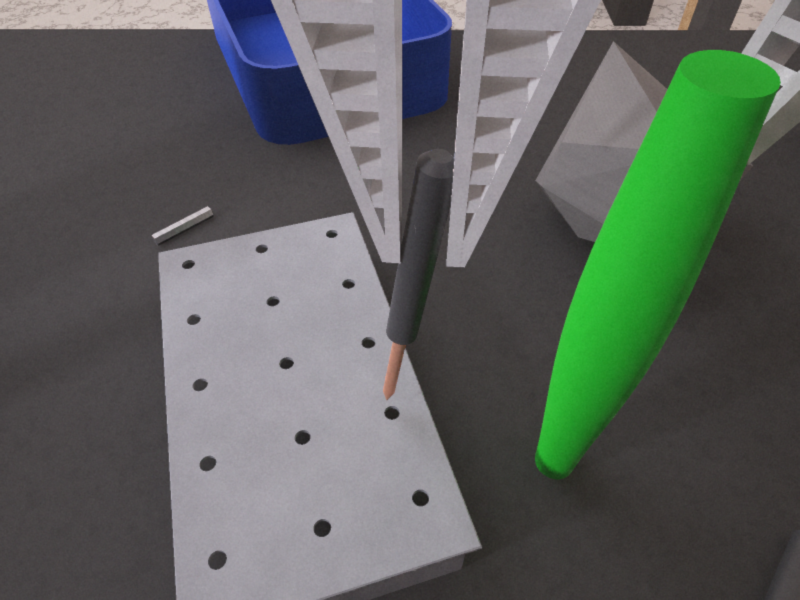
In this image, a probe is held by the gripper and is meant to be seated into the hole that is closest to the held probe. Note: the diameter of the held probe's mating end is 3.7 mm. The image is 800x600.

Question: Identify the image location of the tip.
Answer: (386, 399)
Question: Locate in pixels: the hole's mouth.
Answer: (392, 412)
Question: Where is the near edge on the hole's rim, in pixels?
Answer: (392, 419)
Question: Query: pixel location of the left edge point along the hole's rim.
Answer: (384, 413)
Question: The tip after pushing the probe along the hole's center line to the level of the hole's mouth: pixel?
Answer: (387, 407)
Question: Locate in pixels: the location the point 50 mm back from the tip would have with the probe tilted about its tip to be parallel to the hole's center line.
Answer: (382, 297)
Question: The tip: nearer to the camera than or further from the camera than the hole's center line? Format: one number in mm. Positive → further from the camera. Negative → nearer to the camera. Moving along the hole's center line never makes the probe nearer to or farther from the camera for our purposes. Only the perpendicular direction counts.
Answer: +2.0
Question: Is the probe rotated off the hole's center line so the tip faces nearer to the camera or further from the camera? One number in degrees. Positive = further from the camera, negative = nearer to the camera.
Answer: +1
